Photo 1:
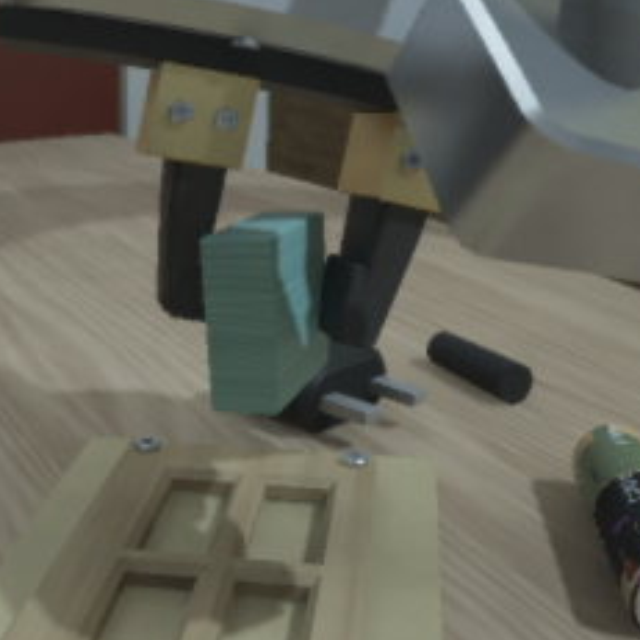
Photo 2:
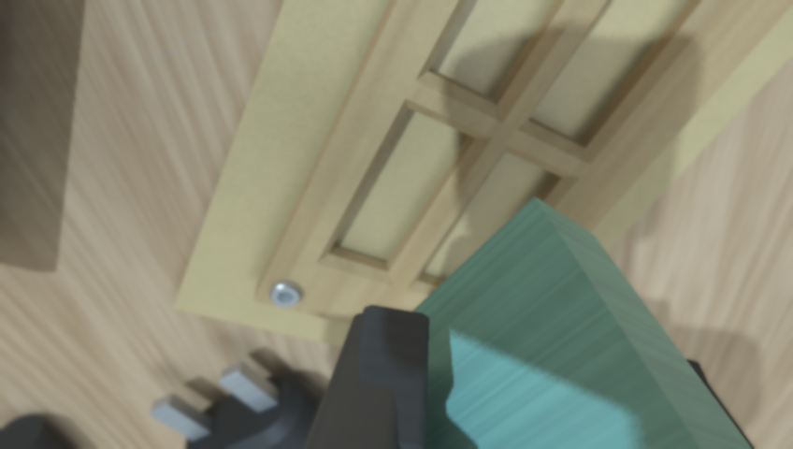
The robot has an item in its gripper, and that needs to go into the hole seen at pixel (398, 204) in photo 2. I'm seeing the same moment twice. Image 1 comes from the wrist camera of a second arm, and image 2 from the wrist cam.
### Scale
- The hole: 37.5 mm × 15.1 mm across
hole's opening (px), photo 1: [288, 514]
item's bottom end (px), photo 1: [274, 386]
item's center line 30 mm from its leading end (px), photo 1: [267, 237]
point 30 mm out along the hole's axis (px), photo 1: [292, 386]
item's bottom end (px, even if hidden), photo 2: [471, 295]
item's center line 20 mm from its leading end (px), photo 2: [523, 428]
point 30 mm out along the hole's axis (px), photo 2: [424, 313]
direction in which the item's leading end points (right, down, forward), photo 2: [-0.18, -0.64, 0.75]
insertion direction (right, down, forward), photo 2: [-0.13, -0.59, 0.80]
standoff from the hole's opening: 32.7 mm
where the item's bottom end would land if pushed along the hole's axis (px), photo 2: [429, 178]
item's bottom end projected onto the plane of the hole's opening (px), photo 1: [270, 530]
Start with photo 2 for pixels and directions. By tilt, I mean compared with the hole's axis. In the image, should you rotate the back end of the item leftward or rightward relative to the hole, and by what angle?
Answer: Leftward, 2°
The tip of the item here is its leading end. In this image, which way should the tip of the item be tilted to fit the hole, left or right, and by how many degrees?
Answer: Right, 2 degrees
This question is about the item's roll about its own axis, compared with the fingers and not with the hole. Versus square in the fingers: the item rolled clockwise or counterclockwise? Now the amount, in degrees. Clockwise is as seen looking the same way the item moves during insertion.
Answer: clockwise, 29°
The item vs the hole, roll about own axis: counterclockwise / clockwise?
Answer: clockwise
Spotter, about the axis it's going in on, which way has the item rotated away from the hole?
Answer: Clockwise
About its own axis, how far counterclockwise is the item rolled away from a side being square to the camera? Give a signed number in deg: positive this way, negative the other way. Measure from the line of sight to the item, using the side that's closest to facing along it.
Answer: 32
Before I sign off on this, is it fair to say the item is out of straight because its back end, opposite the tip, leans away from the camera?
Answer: Yes
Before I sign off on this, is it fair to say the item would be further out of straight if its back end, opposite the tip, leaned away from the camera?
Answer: Yes
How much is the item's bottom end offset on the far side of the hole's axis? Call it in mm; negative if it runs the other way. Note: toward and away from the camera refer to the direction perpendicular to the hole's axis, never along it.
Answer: -4.0
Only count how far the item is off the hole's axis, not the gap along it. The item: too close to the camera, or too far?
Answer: Too close
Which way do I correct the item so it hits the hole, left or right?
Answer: left
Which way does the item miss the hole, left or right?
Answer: right
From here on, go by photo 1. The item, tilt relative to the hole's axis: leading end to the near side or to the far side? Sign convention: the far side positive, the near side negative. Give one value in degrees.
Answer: -3
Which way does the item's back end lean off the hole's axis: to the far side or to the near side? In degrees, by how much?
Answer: far side, 3°
